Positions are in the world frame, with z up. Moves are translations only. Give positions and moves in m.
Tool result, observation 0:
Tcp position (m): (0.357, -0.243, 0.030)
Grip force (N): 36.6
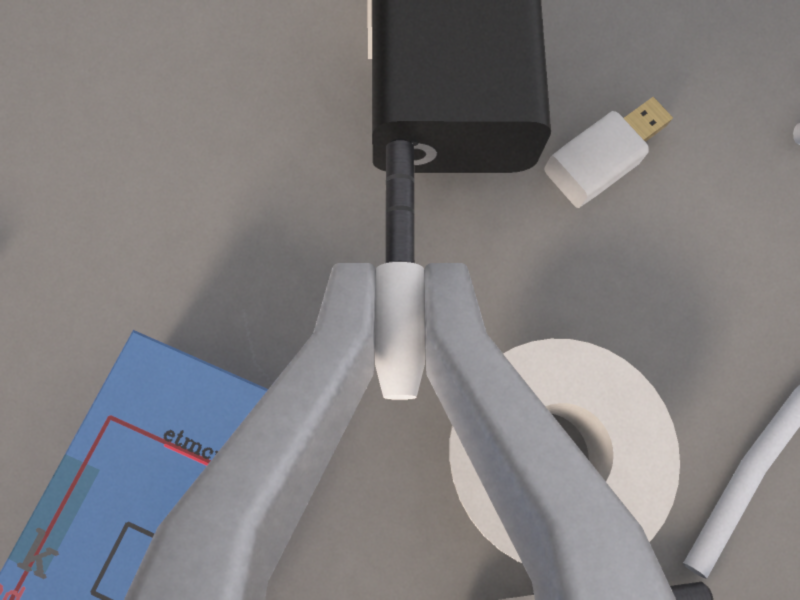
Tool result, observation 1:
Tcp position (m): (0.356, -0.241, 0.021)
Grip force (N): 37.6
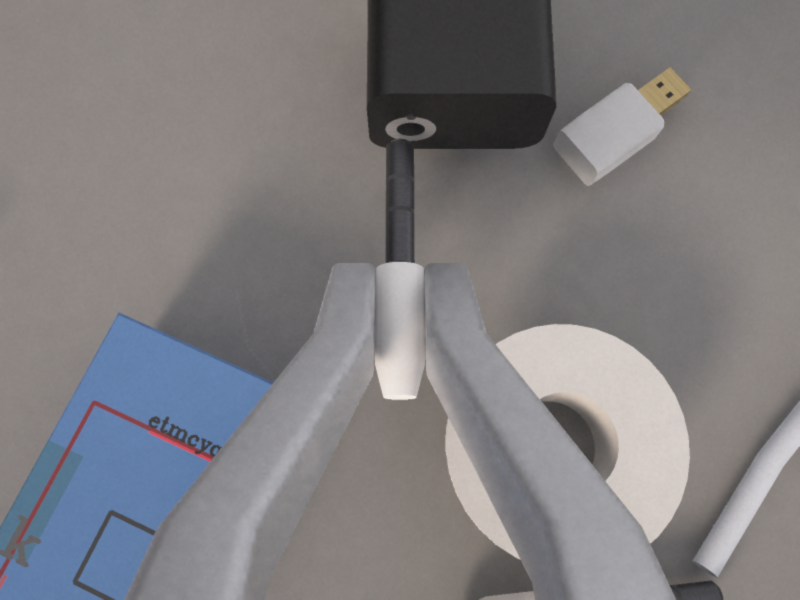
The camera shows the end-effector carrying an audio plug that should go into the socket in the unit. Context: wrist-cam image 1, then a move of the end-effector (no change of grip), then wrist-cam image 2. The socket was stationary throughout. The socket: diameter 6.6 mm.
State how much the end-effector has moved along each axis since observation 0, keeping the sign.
(-0.001, 0.002, -0.009)
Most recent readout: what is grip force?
37.6 N
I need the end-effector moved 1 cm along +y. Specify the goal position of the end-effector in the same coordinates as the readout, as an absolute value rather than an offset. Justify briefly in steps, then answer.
Now at (0.356, -0.241, 0.021)
Move by (0.000, 0.010, 0.000)
x: 0.356 + 0.000 = 0.356
y: -0.241 + 0.010 = -0.231
z: 0.021 + 0.000 = 0.021
Answer: (0.356, -0.231, 0.021)
